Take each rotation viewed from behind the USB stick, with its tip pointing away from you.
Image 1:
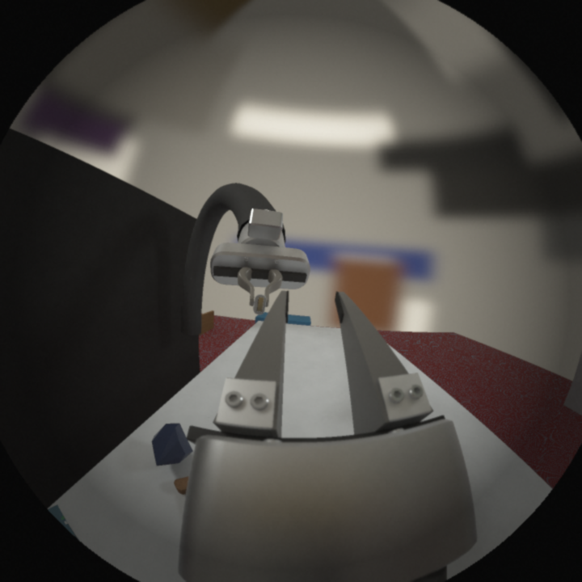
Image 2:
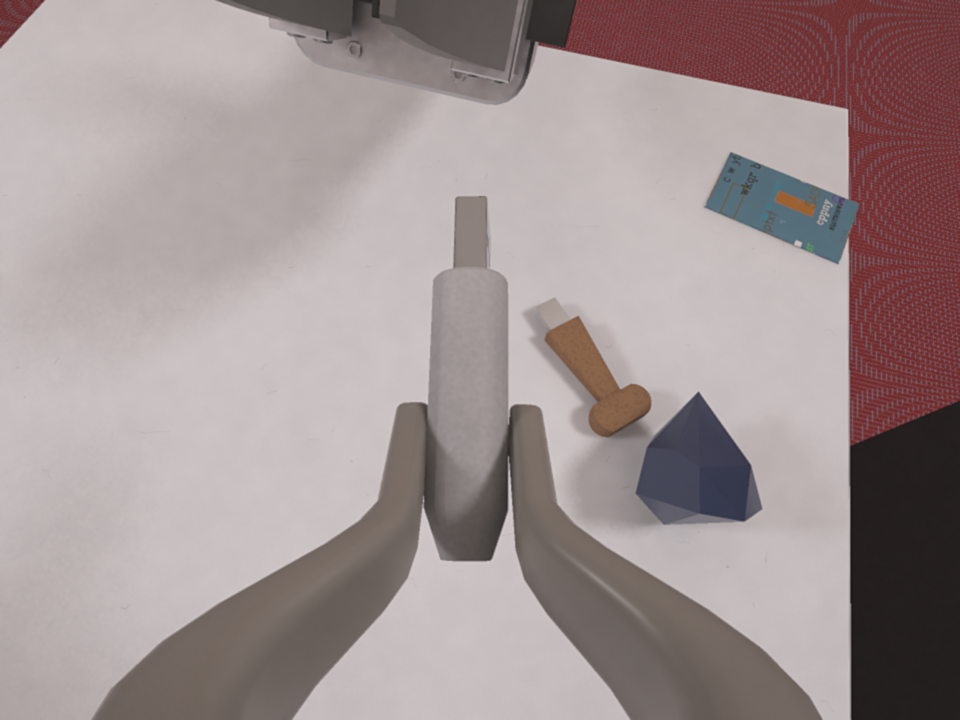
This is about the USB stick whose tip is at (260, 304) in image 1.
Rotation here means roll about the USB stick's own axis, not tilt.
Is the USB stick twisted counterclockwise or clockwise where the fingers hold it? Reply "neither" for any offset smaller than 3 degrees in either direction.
Counterclockwise

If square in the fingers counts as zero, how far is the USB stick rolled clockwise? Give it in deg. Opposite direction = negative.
-5
